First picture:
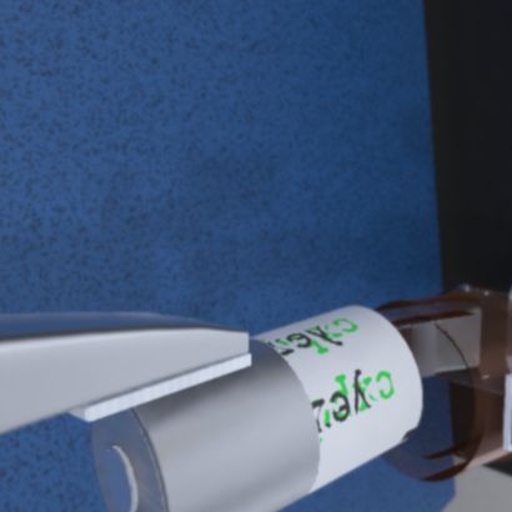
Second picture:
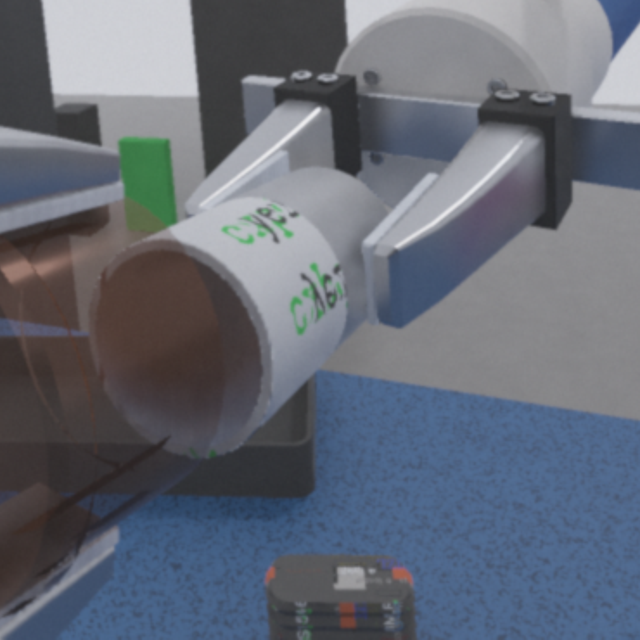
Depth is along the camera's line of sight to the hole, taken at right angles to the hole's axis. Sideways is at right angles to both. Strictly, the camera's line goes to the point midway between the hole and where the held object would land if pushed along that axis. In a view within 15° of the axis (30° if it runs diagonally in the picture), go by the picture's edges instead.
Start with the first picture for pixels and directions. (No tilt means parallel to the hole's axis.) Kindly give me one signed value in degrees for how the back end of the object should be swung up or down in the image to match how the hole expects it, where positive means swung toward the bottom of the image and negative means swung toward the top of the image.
-7.7°

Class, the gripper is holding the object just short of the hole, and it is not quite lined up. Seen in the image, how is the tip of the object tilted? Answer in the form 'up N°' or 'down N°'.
up 7.7°

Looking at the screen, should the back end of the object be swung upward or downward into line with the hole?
upward

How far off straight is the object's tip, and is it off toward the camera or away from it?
3.2°, toward the camera

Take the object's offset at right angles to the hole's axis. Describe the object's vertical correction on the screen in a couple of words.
Move it down

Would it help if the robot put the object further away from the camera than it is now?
No
